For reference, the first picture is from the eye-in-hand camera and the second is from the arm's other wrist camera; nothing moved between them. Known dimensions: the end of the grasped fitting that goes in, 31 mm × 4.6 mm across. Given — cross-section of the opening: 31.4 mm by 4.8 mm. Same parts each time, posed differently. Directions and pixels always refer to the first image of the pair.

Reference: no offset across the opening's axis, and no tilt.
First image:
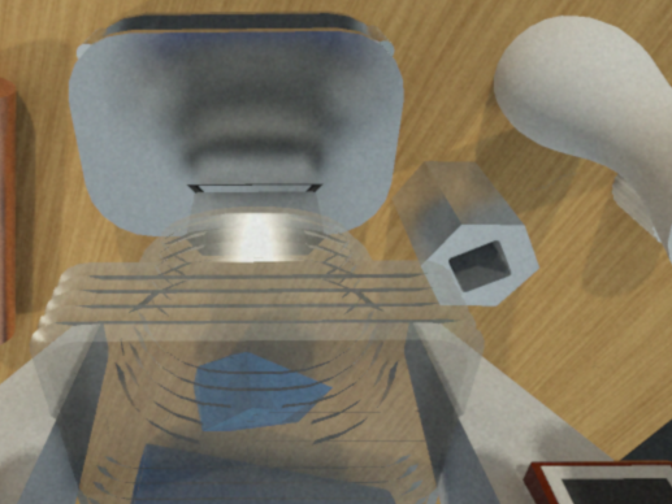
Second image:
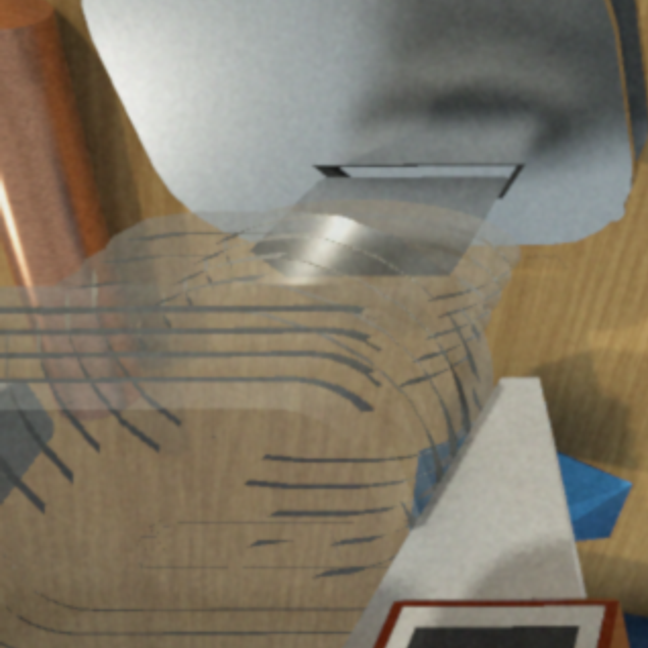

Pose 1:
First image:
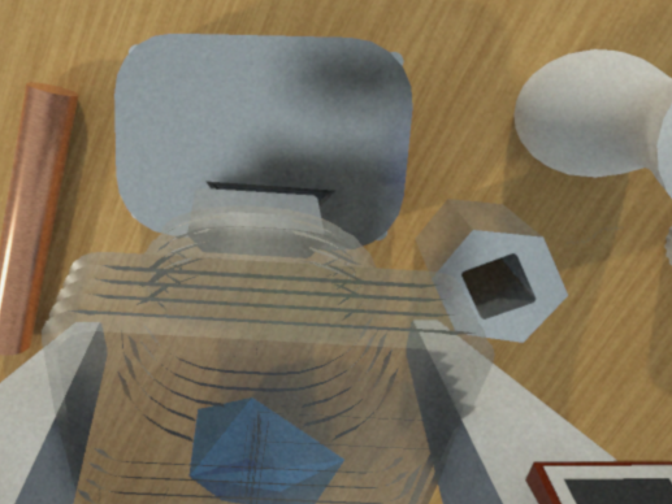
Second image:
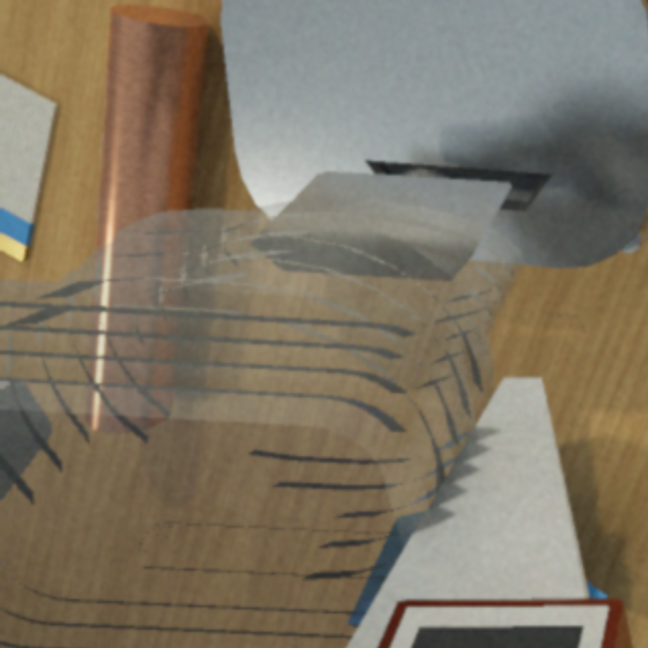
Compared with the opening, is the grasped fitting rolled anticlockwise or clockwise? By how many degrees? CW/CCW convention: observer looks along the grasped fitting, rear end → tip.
clockwise, 4°
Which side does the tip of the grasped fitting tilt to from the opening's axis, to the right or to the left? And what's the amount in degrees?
left, 10°
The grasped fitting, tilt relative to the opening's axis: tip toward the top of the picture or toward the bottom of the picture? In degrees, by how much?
up, 19°
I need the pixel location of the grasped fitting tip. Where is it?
(255, 199)
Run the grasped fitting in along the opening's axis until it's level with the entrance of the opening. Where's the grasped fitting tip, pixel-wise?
(260, 193)

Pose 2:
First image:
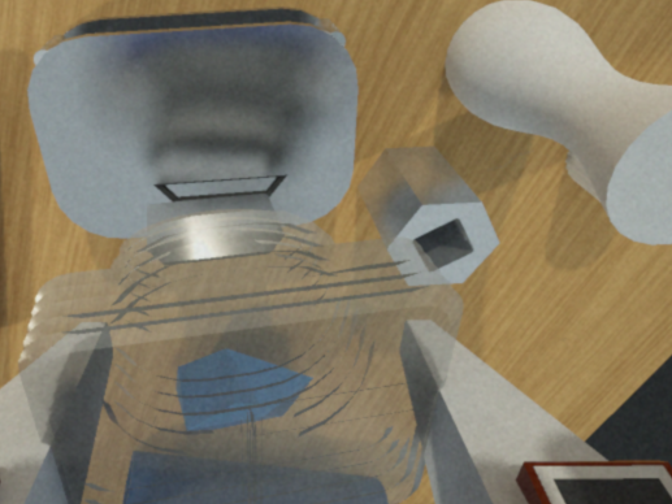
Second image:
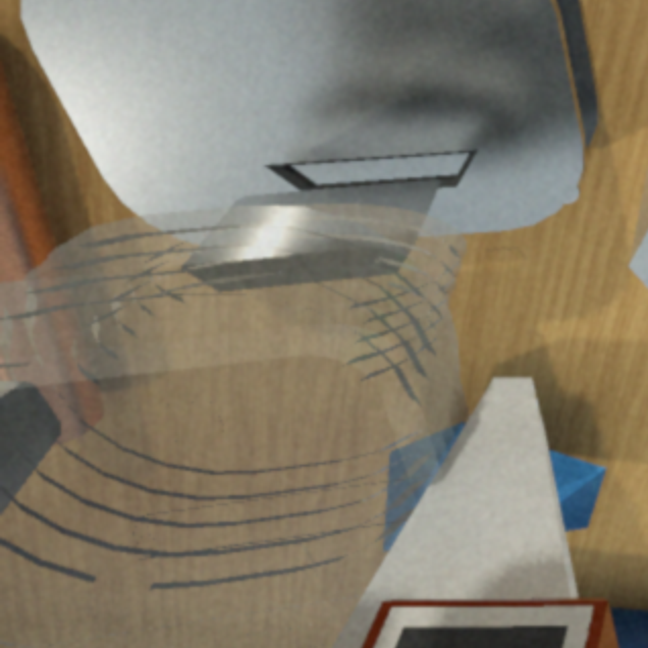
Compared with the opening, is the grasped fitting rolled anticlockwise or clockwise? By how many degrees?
clockwise, 2°
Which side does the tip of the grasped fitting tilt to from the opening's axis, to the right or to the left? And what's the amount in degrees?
left, 6°
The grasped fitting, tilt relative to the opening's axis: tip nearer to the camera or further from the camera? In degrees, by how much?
further, 2°
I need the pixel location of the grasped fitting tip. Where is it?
(208, 205)
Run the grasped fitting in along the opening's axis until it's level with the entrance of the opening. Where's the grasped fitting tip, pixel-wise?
(208, 196)

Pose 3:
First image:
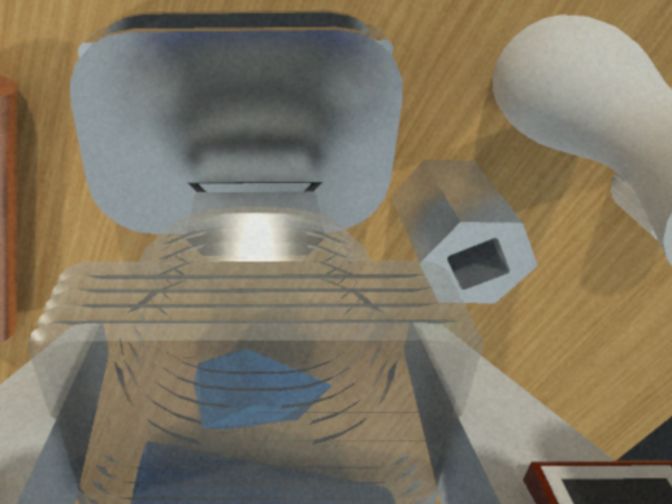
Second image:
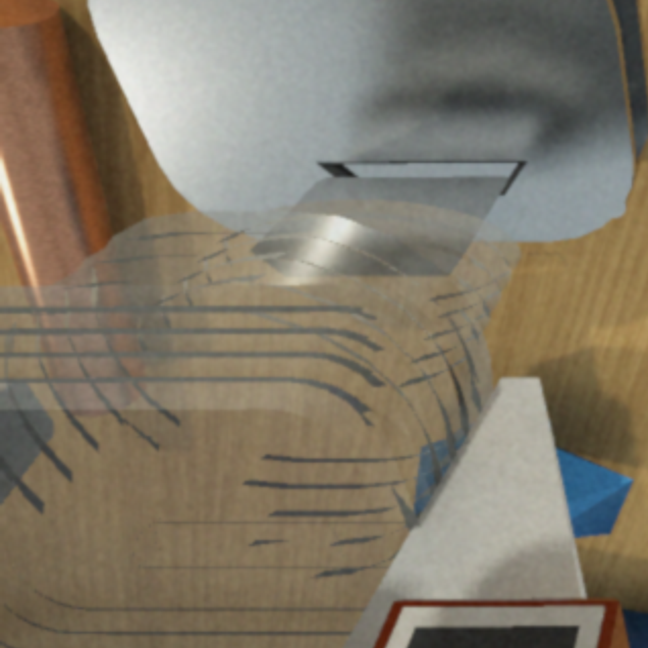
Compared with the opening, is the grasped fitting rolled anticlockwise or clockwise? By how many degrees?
0°
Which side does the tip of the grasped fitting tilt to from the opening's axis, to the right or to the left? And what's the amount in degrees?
0°
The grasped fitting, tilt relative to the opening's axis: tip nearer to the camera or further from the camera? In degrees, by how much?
0°
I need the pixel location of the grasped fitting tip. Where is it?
(255, 199)
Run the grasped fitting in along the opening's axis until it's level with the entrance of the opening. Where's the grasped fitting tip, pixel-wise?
(255, 193)
